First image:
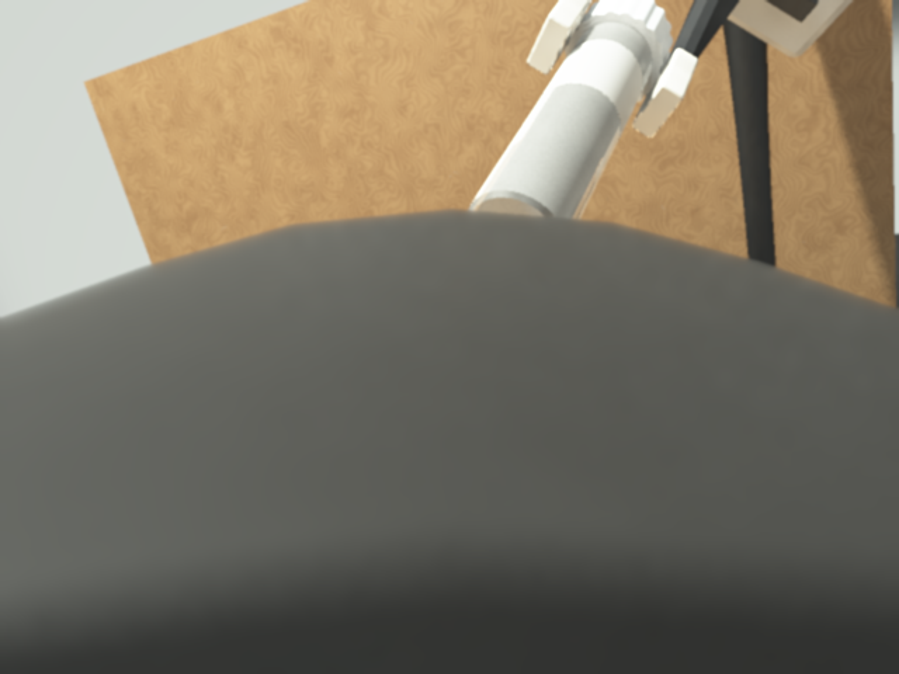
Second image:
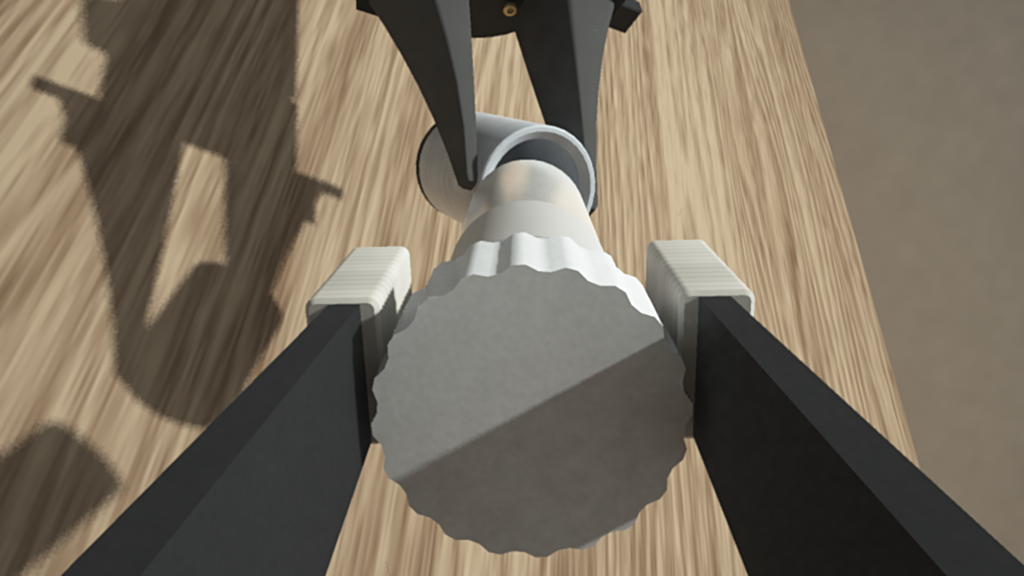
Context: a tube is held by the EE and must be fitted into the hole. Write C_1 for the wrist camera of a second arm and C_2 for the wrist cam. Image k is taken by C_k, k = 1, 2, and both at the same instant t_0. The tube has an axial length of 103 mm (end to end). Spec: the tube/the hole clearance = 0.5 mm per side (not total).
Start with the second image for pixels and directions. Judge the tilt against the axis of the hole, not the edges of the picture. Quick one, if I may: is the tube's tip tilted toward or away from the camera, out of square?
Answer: Away

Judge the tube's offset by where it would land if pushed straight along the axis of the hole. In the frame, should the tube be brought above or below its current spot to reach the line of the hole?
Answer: Above

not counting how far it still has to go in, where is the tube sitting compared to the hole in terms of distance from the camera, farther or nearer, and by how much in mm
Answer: nearer, 14.4 mm

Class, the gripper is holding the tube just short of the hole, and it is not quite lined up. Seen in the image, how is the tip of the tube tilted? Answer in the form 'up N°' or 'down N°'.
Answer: up 10°
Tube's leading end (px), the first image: (513,236)
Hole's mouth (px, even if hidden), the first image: (452,311)
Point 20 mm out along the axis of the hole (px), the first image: (452,240)
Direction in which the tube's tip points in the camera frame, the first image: [-0.42, 0.74, -0.53]
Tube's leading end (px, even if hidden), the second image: (526,217)
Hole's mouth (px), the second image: (539,191)
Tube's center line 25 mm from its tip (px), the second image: (527,242)
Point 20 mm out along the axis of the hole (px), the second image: (577,205)
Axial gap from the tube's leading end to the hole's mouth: 24.9 mm
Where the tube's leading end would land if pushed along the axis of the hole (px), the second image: (483,198)
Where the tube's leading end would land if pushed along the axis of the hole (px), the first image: (519,322)

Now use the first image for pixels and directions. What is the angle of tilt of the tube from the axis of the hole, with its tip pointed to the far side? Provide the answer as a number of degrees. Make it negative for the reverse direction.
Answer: -9

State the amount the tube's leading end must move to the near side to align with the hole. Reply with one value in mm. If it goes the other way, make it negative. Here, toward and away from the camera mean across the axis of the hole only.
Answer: +5.8

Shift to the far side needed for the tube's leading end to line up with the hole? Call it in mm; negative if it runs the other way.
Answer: -5.8
